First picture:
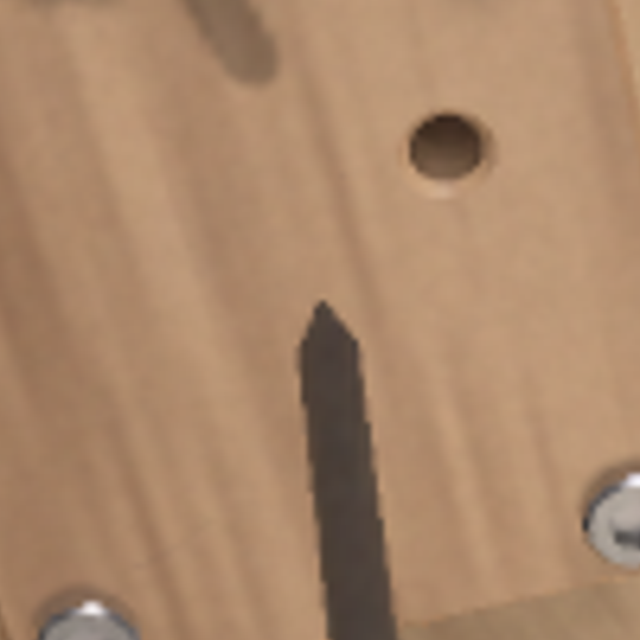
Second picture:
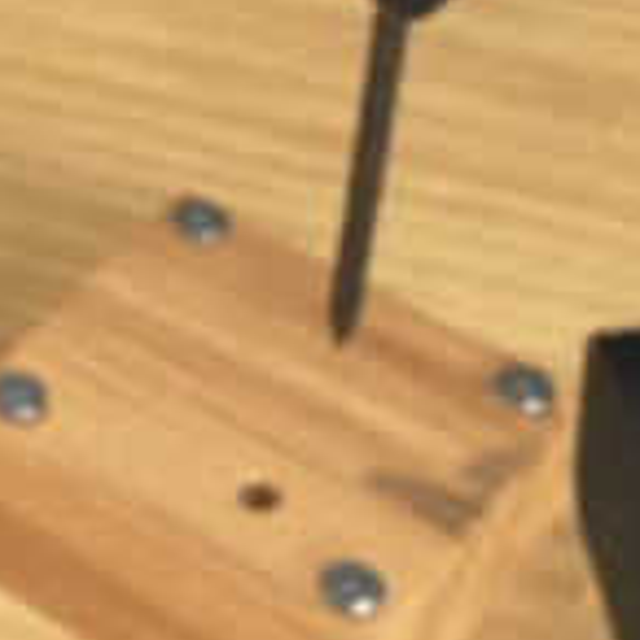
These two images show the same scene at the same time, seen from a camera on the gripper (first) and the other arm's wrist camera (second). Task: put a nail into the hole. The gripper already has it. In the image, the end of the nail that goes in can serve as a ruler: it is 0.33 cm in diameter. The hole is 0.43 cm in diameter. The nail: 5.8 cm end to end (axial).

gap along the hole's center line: 16.5 mm
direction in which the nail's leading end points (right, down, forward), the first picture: [-0.05, -0.64, 0.76]
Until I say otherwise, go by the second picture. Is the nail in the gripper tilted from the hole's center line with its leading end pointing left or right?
right
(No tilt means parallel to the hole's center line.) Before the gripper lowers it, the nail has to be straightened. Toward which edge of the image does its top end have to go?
Right
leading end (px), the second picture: [338, 348]
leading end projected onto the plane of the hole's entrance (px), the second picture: [315, 459]
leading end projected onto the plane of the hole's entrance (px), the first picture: [309, 154]
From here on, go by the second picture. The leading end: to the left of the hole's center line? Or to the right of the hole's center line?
right
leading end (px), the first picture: [322, 303]
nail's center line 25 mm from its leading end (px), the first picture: [356, 579]
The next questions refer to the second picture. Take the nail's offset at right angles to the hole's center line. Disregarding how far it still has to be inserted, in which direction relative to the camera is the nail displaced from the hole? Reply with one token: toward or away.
away
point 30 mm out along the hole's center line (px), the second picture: [297, 283]
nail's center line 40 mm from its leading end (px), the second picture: [389, 32]
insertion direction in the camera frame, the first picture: [-0.03, -0.63, 0.78]
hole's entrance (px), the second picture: [258, 491]
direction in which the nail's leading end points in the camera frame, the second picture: [0.01, 0.68, 0.73]
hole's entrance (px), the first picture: [447, 155]
